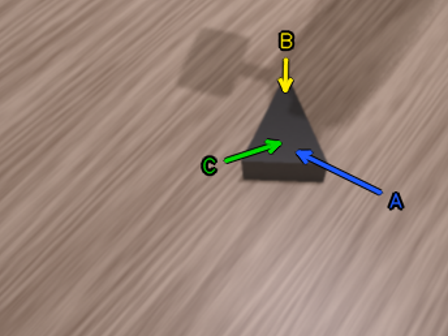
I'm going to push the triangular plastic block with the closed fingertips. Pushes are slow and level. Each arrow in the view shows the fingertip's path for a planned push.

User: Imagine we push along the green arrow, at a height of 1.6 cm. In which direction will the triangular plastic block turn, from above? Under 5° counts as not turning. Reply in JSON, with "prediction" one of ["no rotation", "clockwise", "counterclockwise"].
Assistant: {"prediction": "counterclockwise"}
